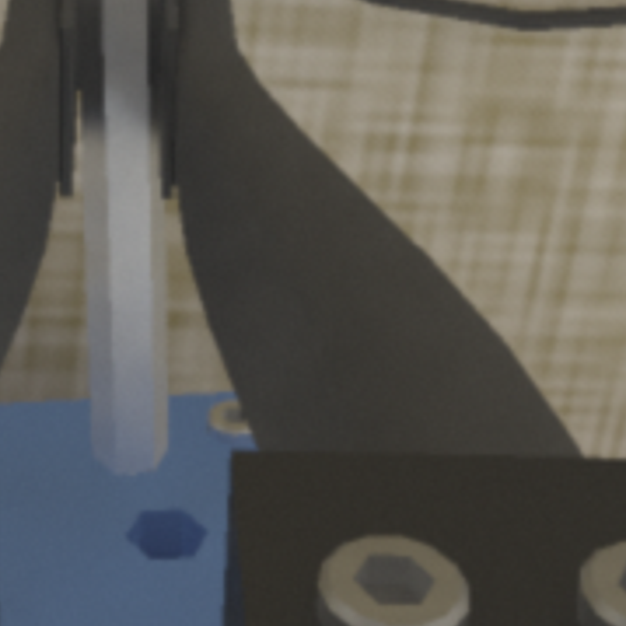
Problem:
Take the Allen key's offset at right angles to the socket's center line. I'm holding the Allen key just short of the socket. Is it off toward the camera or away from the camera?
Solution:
It's off away from the camera.
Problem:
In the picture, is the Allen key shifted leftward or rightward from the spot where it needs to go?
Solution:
It's shifted leftward.
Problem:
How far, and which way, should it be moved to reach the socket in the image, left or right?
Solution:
3.1 mm right
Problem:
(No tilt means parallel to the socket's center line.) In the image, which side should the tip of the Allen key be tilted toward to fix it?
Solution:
Left
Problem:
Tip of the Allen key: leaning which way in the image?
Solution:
Right
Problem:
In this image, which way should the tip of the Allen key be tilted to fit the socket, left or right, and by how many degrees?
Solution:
Left, 2 degrees
